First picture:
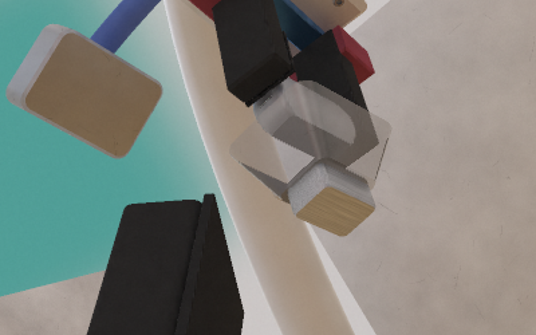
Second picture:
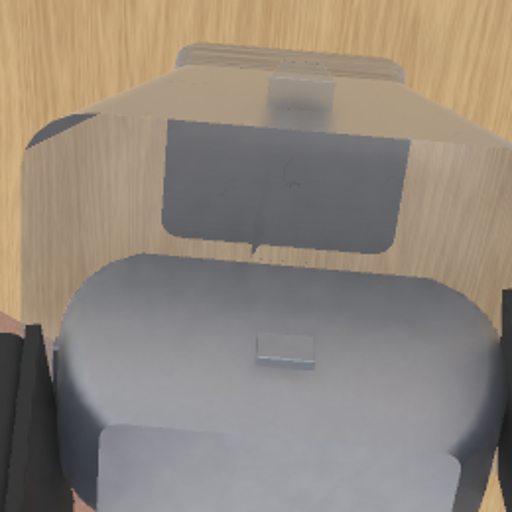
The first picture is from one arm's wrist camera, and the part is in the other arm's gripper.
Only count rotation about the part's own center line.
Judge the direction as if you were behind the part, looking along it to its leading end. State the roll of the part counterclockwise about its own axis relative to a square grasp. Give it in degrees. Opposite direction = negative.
-9

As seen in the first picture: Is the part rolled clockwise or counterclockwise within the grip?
Counterclockwise

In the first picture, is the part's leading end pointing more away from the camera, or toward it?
Toward
